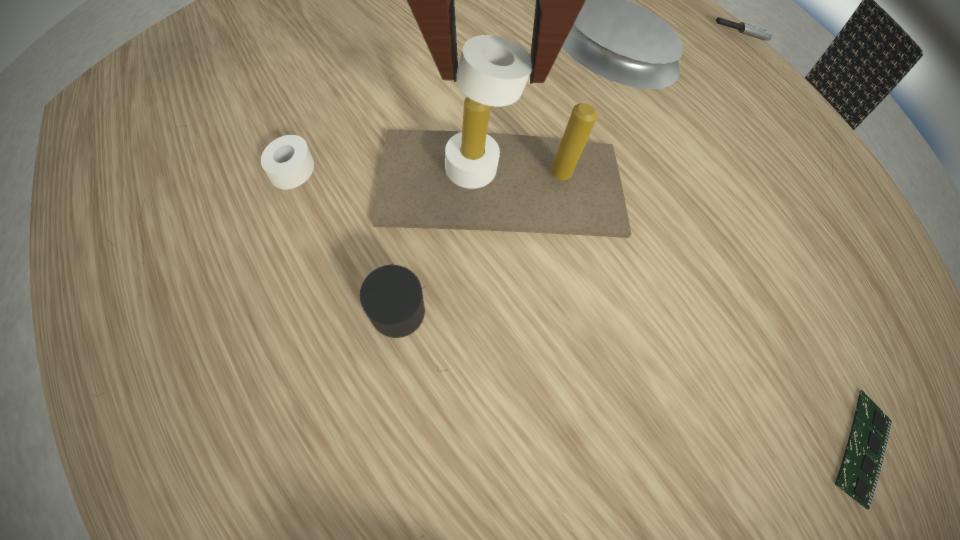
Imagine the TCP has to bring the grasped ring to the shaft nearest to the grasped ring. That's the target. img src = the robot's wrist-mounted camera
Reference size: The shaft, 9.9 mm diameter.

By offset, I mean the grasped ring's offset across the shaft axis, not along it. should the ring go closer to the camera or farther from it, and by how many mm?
farther from the camera, 4.0 mm
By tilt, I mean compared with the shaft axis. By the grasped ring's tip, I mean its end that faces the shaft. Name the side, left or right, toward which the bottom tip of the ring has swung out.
left
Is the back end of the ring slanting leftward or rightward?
It slants rightward.
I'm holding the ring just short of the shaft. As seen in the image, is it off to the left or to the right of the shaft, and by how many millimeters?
To the right, 3.2 mm
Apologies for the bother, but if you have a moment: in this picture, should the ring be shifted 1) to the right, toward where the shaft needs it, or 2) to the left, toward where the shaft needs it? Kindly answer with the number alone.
2
